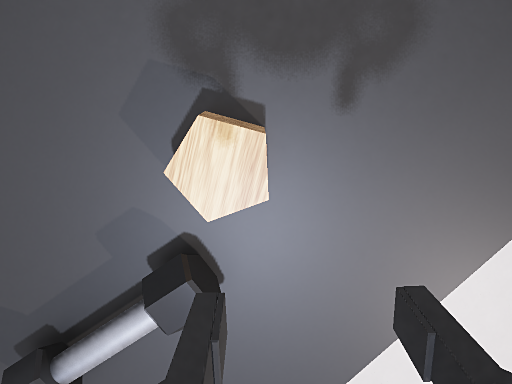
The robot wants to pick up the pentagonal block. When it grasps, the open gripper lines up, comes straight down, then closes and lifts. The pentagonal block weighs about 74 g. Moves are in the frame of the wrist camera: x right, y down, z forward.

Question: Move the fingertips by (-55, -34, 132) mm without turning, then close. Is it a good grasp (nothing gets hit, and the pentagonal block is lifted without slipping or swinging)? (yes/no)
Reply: no

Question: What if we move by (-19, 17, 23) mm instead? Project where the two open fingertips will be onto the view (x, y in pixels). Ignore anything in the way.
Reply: (186, 336) and (330, 332)
